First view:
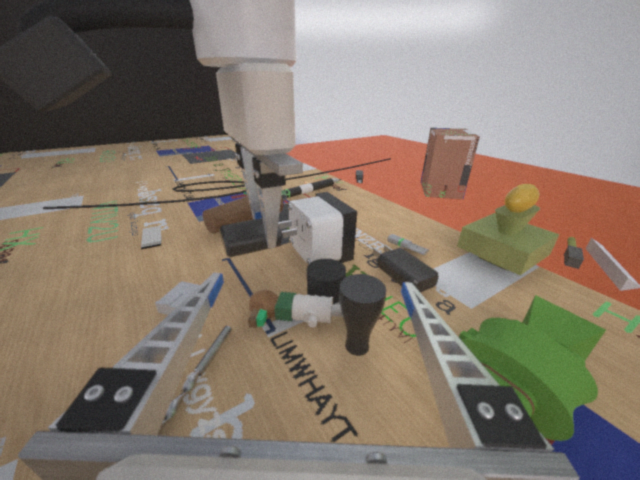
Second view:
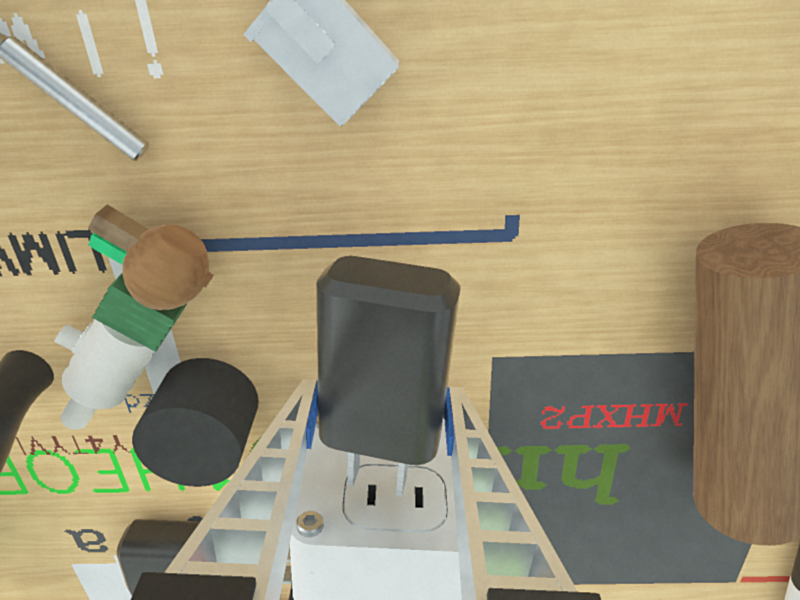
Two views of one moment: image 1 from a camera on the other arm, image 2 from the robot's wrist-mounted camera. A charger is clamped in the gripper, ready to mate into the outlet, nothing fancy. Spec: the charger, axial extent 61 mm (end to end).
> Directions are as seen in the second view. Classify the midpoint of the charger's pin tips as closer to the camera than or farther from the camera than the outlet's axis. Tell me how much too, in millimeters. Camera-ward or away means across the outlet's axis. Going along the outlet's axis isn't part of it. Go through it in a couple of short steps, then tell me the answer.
The second view: tip at [377, 482], outlet at [395, 496]
The first view: tip at [294, 227], outlet at [299, 225]
Let g be the gap along the axis, d the offset away from the second view's camera, and s the offset to the right in the second view
s ≈ -5.0 mm
In the second view it looks 2.9 mm out along the axis: 0.66 g + 0.75 d + 0.02 s = 2.9
In the first view it looks 4.9 mm out along the axis: 0.94 g + 0.17 d + 0.3 s = 4.9
Solving: g = 7.2 mm, d = -2.4 mm
Answer: Closer, 2.4 mm
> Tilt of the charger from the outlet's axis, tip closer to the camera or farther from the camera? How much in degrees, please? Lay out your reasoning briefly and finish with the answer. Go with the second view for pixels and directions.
Tip at [377, 482]
50 mm back along its center line: [386, 319]
If it were straight, that would be at [386, 318]
The difference has a component of 0.6 px closer to the camera
At about 2.49 px/mm, that's 0.6 / 2.49 = 0.2 mm
Its rear end leans asin(0.2 / 50) = 0° that way
Answer: 0 degrees
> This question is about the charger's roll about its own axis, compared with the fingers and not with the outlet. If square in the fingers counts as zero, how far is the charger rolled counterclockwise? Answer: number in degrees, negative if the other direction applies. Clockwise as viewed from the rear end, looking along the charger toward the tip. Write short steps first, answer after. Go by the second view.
Across its tip, its midline runs from [350, 476] to [404, 488]
Square in the fingers, that would run from [349, 481] to [404, 483]
So it's rolled about 11° clockwise
Answer: -11
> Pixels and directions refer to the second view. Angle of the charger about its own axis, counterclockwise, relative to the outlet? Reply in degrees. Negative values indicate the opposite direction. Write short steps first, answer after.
Across its tip, its midline runs from [350, 476] to [404, 488]
Matched to the outlet, that would run from [349, 481] to [404, 483]
So it's rolled about 11° clockwise
Answer: -11
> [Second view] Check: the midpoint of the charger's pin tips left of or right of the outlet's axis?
Left
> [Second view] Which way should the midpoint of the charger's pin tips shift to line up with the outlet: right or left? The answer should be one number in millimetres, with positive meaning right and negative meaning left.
5.0
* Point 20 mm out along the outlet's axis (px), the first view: [278, 230]
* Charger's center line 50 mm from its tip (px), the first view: [236, 239]
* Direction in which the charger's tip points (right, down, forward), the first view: [0.90, -0.21, 0.39]
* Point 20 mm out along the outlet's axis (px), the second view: [399, 441]
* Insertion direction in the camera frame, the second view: [-0.05, 0.86, 0.51]
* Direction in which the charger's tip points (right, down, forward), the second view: [-0.06, 0.85, 0.52]
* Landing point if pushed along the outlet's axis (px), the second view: [376, 501]
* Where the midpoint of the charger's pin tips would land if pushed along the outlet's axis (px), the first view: [301, 225]
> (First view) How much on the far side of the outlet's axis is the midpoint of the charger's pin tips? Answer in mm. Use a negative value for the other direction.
-5.5
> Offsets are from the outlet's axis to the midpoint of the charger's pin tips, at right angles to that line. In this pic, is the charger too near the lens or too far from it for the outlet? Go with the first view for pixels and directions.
Too near
